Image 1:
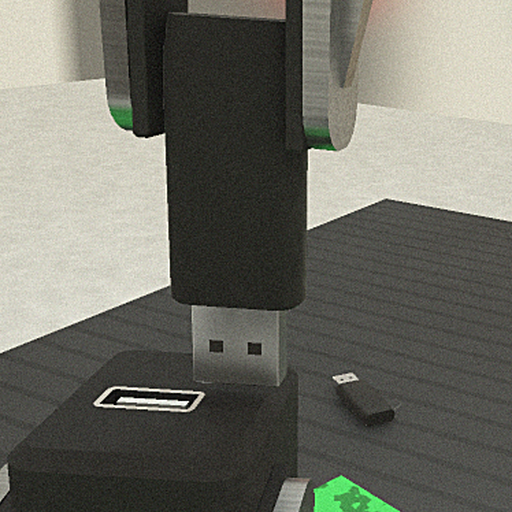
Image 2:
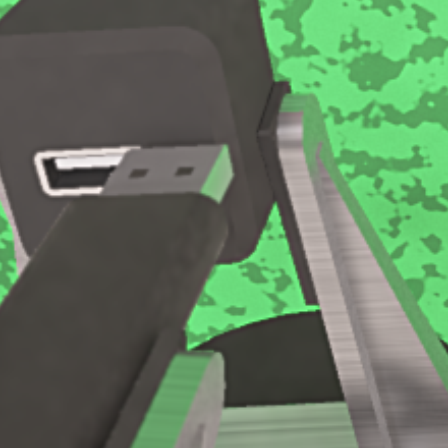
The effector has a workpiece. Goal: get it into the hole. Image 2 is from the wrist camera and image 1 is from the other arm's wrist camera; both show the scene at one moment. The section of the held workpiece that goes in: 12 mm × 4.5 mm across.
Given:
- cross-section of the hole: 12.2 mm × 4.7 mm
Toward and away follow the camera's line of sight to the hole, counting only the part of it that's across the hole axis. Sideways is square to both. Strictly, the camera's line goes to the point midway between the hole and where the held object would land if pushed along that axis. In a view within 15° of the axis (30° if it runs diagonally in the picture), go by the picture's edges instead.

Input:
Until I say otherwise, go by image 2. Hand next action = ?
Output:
Move the workpiece 8.0 mm left and 9.2 mm away from the camera. Then push it straight in.
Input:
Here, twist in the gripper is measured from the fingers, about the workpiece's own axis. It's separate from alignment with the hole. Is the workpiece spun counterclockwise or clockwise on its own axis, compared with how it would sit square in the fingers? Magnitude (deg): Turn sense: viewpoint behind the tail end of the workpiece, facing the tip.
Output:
9 degrees counterclockwise
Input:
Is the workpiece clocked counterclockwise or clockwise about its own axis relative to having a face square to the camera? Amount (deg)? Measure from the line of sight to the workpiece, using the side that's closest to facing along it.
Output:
35 degrees counterclockwise
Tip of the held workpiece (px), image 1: (240, 378)
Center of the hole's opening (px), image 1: (150, 399)
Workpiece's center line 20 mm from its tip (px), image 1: (239, 243)
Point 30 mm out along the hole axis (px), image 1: (140, 190)
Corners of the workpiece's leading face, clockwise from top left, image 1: (204, 369), (287, 374), (279, 388), (193, 382)
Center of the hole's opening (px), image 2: (94, 171)
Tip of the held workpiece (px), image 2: (180, 161)
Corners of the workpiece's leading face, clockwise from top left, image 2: (126, 148), (227, 143), (233, 175), (134, 180)
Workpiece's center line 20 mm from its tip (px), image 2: (122, 265)
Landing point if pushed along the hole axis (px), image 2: (187, 149)
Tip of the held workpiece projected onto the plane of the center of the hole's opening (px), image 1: (241, 396)
